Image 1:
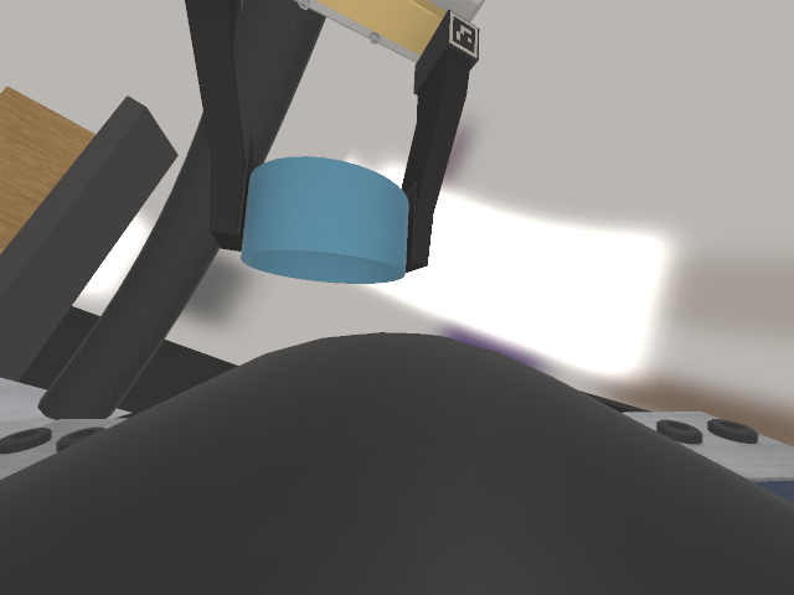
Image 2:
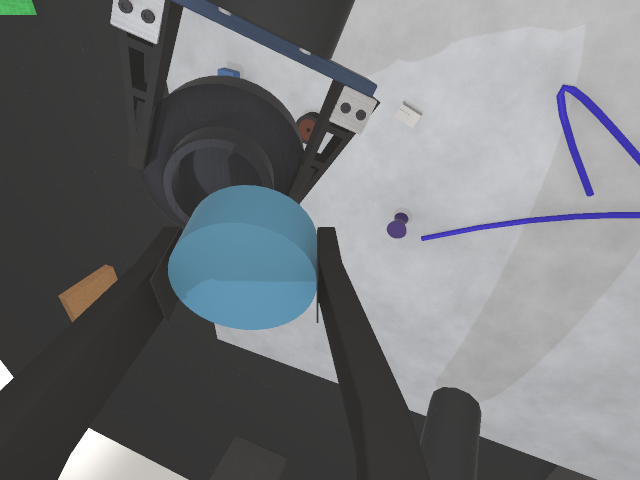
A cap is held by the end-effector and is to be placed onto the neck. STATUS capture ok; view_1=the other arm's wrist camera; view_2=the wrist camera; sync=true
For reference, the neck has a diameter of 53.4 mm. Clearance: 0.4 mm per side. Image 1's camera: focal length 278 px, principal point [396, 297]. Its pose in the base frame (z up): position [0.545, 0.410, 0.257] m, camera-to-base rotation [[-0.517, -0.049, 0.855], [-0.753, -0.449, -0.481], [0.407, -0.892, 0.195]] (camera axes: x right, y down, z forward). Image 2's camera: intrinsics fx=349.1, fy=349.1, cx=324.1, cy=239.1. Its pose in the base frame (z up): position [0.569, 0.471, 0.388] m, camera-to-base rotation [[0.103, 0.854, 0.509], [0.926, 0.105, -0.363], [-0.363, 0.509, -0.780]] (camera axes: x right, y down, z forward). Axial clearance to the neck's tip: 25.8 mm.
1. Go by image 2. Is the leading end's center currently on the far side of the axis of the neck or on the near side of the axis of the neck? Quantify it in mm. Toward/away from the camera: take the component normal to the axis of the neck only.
far side, 8 mm
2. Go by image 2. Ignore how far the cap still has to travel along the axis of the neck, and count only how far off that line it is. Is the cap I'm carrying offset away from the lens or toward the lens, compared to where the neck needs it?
It's offset away from the lens.
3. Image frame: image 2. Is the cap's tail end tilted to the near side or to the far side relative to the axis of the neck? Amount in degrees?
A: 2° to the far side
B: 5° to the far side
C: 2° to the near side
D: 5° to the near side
B
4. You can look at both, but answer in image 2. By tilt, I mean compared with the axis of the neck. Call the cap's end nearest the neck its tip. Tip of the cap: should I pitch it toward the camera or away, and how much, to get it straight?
Away, 5°
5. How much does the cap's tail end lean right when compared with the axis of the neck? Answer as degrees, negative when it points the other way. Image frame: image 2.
-4
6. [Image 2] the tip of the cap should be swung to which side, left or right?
left
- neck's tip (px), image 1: [386, 341]
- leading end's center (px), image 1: [328, 271]
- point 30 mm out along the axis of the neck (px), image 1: [385, 258]
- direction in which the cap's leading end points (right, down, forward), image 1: [-0.05, 0.99, -0.10]
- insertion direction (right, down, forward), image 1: [0.01, 1.00, 0.00]
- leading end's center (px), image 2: [254, 241]
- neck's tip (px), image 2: [218, 190]
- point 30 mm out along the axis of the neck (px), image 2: [207, 221]
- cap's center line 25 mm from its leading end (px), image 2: [244, 279]
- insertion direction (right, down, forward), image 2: [-0.11, -0.55, 0.83]
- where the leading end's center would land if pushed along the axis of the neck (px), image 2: [257, 213]
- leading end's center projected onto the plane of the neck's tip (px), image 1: [329, 340]
